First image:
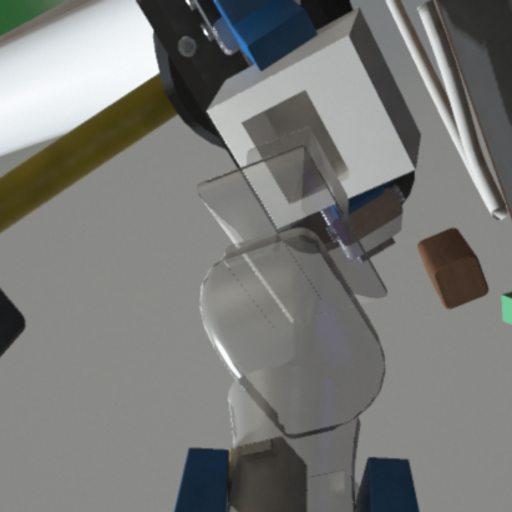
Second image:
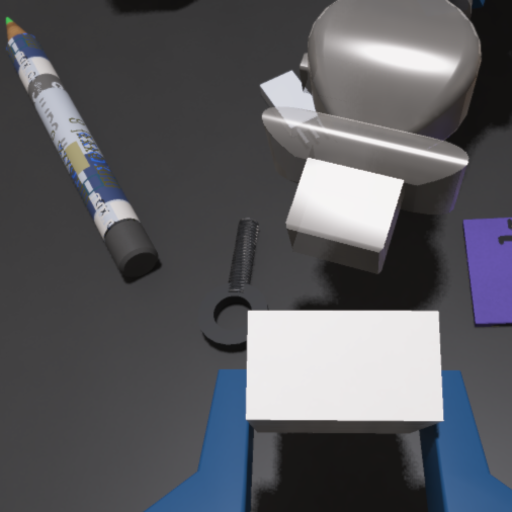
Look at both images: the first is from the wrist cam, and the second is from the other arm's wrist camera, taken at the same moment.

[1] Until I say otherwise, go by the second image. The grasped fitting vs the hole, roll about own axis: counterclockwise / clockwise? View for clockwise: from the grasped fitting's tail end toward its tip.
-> clockwise
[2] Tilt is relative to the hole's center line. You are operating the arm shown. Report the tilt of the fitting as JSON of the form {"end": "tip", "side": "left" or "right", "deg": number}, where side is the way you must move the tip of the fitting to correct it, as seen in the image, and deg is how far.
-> {"end": "tip", "side": "right", "deg": 17.3}
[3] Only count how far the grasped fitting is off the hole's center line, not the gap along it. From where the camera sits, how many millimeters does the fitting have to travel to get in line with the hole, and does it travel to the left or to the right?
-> 1.2 mm, to the right
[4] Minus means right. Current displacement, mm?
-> 1.2 mm
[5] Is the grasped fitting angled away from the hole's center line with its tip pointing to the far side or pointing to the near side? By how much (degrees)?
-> 1.6° to the near side
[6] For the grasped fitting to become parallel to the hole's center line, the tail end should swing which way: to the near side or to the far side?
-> near side
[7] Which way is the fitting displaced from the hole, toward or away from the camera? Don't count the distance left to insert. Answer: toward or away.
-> away
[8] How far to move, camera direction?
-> 3.5 mm toward the camera.
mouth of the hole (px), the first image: (297, 149)
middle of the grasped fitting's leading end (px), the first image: (298, 170)
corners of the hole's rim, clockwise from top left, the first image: (241, 122), (305, 89), (352, 176), (289, 204)
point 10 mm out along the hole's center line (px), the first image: (288, 172)
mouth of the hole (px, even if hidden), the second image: (341, 327)
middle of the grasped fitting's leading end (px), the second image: (333, 252)
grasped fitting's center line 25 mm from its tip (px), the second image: (373, 128)
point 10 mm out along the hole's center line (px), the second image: (340, 269)
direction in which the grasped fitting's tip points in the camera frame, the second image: [-0.31, 0.92, -0.22]
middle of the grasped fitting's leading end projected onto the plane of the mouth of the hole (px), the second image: (334, 331)
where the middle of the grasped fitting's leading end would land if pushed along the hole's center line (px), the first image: (311, 137)
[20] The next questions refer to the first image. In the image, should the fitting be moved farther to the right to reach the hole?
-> No
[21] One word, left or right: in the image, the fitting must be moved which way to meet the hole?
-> left
